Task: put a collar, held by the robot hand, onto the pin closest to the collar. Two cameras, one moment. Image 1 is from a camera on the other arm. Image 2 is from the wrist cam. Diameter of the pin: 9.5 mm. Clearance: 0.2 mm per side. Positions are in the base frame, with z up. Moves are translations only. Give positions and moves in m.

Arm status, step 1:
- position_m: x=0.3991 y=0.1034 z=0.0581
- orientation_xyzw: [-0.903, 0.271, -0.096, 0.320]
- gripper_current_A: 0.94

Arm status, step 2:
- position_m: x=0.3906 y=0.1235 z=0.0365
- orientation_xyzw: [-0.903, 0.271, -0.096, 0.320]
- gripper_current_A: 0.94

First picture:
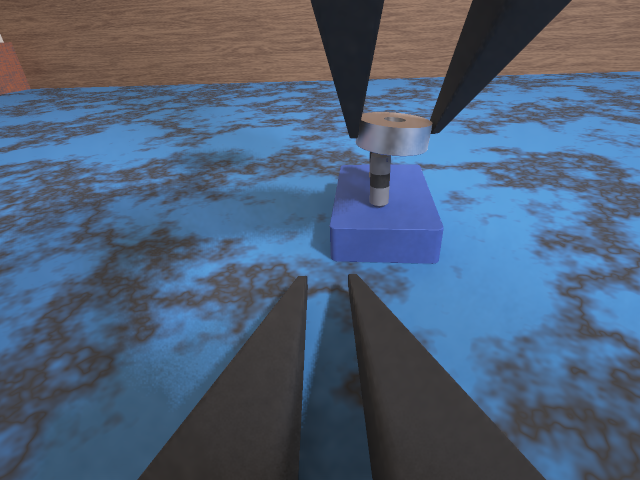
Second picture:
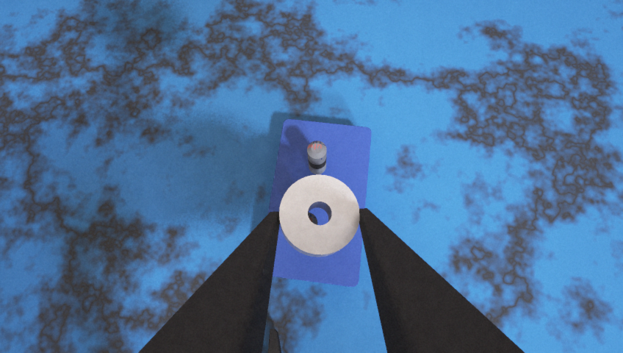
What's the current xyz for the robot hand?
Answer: x=0.3906 y=0.1235 z=0.0365

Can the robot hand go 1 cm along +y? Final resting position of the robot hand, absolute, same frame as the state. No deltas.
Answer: x=0.3906 y=0.1335 z=0.0365

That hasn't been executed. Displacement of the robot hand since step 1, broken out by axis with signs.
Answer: x=-0.0085 y=0.0201 z=-0.0216
